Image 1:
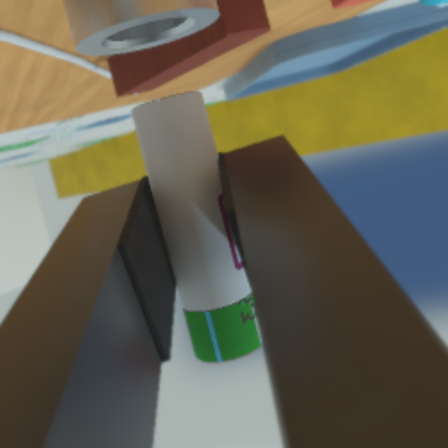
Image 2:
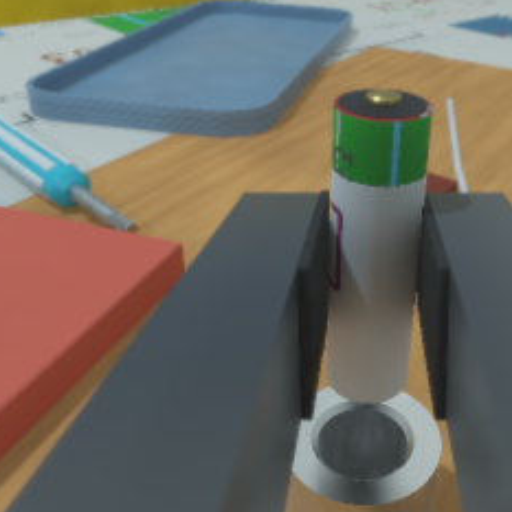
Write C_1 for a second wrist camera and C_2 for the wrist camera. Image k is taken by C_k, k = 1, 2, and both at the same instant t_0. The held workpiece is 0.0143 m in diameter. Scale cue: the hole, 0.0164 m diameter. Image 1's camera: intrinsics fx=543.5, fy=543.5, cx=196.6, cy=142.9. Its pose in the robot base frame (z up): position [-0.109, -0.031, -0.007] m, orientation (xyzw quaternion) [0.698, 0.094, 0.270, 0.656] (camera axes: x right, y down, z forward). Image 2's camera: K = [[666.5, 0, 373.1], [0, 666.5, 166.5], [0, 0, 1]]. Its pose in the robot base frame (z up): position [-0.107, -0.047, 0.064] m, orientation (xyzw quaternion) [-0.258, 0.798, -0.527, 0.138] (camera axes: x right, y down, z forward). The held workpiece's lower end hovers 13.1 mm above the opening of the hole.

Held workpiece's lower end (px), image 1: [165, 100]
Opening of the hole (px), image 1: [148, 33]
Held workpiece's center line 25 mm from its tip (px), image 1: [198, 223]
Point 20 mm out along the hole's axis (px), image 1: [174, 133]
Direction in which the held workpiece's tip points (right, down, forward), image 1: [-0.25, -0.97, -0.01]
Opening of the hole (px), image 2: [362, 437]
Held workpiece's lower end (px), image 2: [366, 375]
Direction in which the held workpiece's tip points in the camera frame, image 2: [-0.05, 0.91, 0.41]
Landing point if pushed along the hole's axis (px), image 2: [363, 432]
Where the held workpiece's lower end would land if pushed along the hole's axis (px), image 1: [148, 34]
